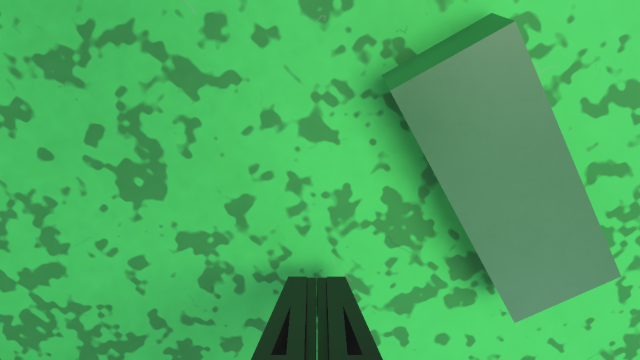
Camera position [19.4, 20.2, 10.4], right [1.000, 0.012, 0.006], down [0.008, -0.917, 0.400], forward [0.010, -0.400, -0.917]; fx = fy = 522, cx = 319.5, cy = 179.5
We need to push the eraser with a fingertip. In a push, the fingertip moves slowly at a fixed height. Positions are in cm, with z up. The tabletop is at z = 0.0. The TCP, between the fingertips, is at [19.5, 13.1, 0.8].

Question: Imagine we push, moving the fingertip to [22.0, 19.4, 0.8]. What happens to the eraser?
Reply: It slides, and turns clockwise by about 30° (seen from above).

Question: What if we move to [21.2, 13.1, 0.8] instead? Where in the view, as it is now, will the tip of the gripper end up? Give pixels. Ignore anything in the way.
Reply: [394, 296]
